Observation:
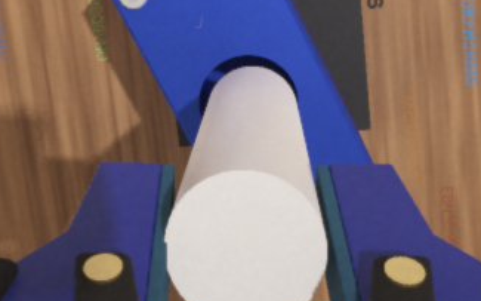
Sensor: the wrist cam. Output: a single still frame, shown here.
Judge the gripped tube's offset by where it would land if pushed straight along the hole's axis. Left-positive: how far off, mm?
-0.8 mm
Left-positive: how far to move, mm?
0.8 mm
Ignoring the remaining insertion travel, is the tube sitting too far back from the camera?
Yes.
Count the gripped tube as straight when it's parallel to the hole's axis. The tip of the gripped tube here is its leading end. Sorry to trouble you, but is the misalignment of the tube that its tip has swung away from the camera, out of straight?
Yes
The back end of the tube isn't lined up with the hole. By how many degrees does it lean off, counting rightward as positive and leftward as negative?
-1.7°
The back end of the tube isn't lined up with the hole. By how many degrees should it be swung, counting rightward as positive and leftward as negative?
+1.7°
